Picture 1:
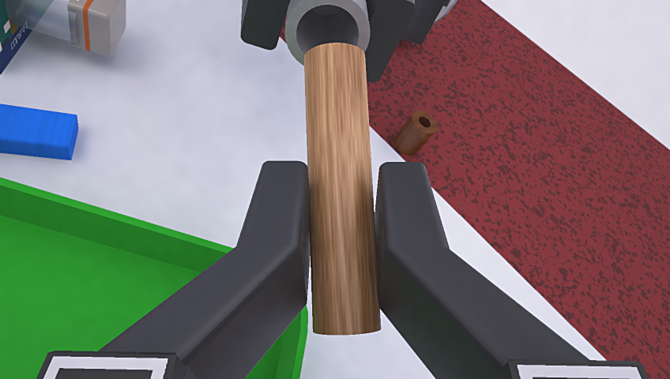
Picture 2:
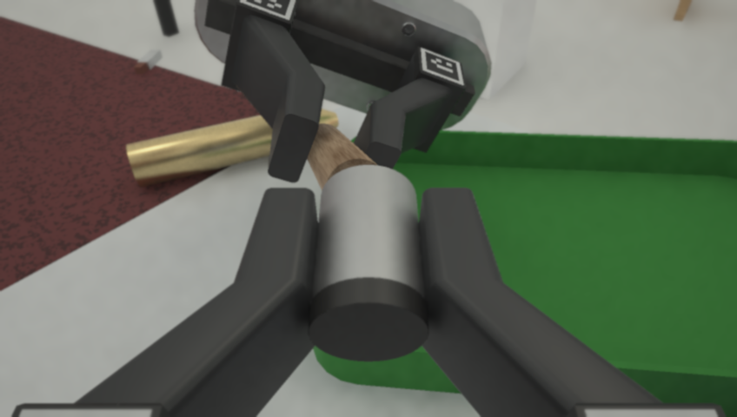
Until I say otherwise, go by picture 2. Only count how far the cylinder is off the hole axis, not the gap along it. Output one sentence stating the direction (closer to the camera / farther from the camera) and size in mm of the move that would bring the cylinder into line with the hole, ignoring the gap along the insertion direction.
Move it 2.1 mm closer to the camera.
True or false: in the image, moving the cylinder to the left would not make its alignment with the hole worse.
False
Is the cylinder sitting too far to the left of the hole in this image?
Yes
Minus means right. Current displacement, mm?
2.4 mm
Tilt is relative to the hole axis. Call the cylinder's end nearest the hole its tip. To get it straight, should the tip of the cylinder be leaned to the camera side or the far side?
Lean it 30° to the far side.
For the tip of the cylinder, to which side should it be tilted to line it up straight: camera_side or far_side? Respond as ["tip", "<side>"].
["tip", "far_side"]
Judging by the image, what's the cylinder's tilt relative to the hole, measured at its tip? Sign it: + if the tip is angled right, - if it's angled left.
12°
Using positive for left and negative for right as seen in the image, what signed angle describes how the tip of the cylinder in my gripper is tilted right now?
-12°
